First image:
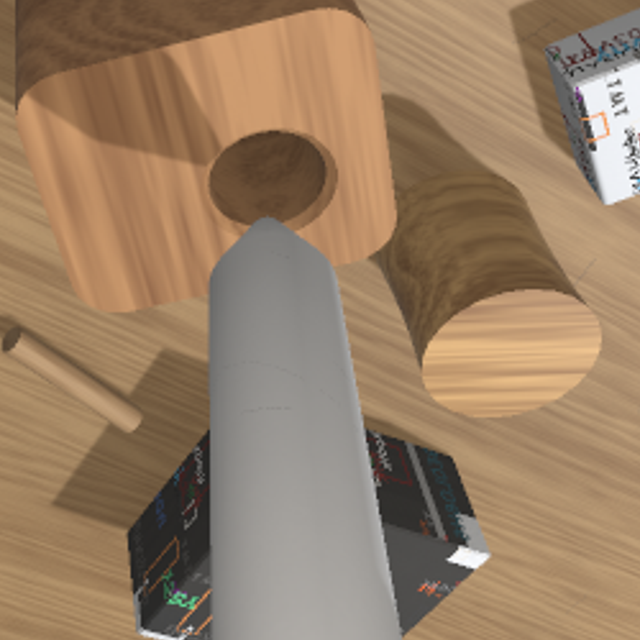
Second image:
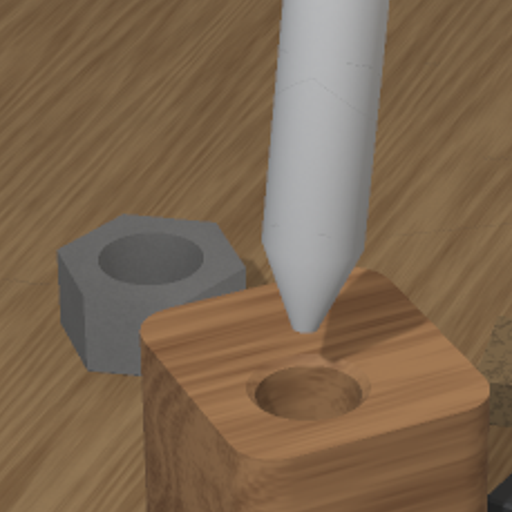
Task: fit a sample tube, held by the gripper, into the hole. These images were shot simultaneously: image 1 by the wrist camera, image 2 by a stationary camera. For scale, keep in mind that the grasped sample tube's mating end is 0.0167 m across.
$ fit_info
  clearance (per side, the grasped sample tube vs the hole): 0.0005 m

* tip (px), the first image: [267, 229]
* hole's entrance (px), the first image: [268, 185]
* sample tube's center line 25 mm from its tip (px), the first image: [276, 335]
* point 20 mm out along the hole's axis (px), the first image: [295, 273]
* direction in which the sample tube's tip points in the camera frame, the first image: [0.11, -0.47, 0.87]
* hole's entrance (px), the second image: [308, 386]
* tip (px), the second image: [304, 328]
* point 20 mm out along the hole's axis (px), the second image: [307, 283]
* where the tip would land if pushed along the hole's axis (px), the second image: [305, 380]
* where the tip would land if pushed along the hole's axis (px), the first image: [254, 186]

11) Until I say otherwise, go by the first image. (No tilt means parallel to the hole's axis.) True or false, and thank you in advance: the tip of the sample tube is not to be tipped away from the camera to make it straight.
True

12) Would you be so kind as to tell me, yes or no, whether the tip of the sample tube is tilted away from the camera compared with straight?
Yes

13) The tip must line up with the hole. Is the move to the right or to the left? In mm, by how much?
2.0 mm right

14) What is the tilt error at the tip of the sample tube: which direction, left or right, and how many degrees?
Right, 5°

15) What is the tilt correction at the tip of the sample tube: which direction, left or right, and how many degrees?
Left, 5°
